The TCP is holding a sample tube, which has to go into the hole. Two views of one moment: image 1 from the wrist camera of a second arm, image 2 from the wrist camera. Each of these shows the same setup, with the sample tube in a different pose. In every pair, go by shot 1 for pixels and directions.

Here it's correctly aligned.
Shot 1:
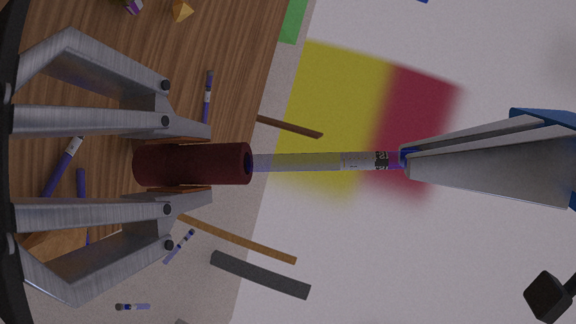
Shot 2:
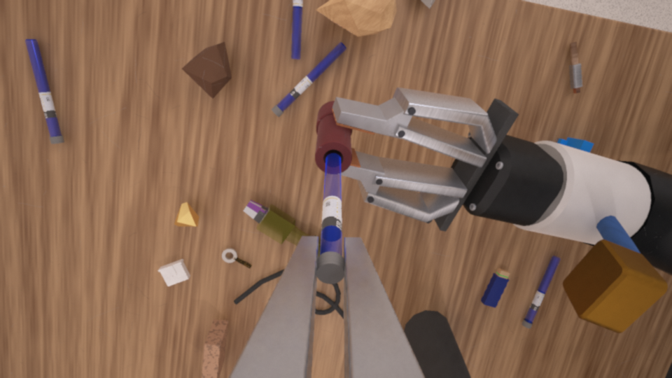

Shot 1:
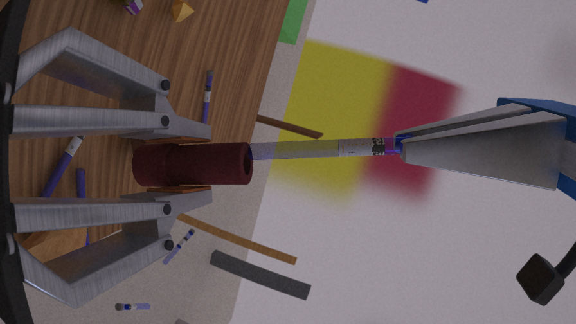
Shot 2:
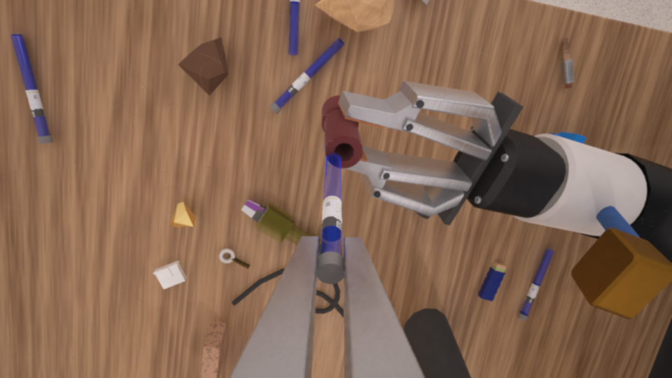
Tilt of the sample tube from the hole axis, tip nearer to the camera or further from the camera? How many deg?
Nearer, 2.5°
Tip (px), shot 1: (250, 151)
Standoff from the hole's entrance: 0.3 mm

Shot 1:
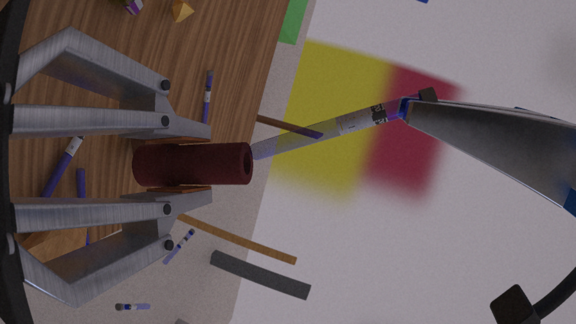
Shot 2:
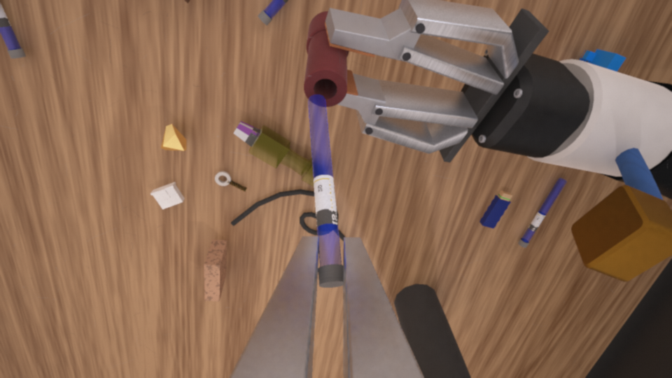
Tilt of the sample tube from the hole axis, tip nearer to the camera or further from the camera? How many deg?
Further, 10.8°
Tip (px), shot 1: (253, 152)
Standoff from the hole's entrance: 2.6 mm

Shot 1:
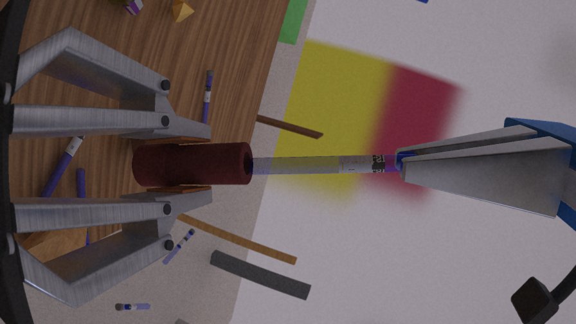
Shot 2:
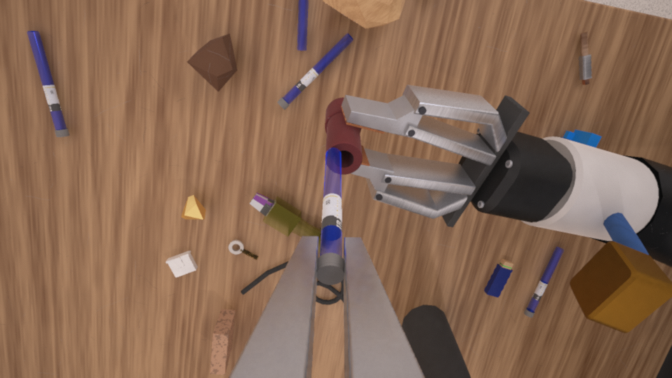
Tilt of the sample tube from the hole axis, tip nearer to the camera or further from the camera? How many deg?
0.0°
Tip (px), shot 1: (251, 166)
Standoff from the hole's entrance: 0.2 mm

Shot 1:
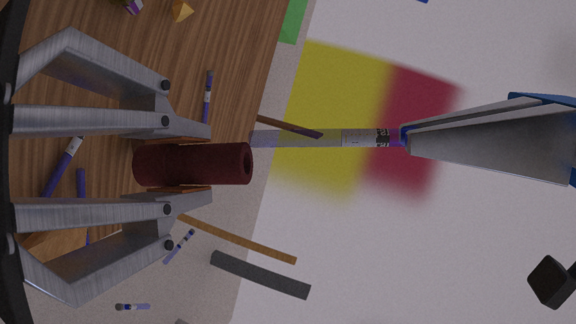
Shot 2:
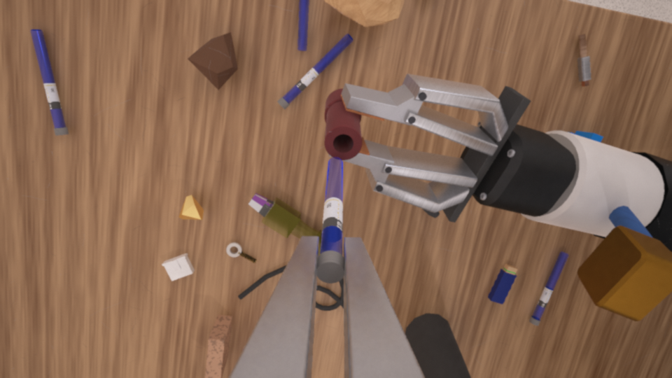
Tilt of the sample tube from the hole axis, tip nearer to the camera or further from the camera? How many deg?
Nearer, 1.0°
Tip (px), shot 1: (250, 139)
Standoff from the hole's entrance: 1.9 mm

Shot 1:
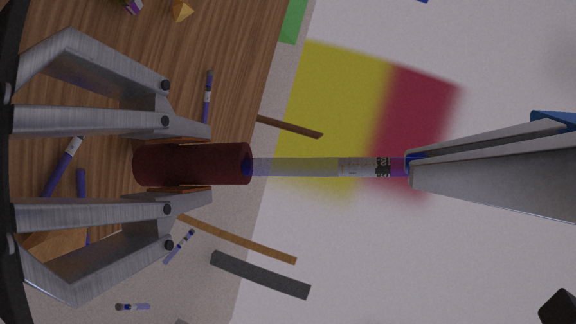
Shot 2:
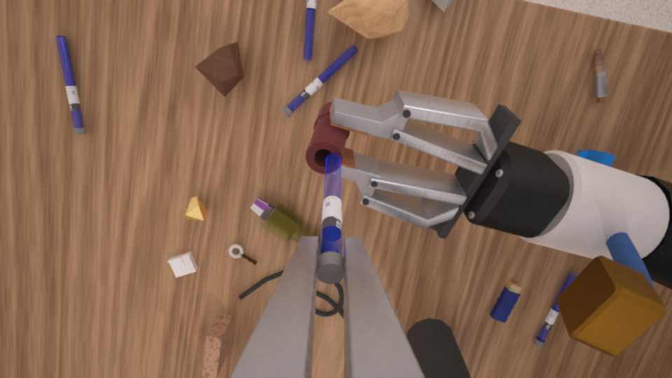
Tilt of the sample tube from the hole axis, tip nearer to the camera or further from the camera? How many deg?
Further, 5.3°
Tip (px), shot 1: (244, 166)
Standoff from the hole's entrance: 0.5 mm
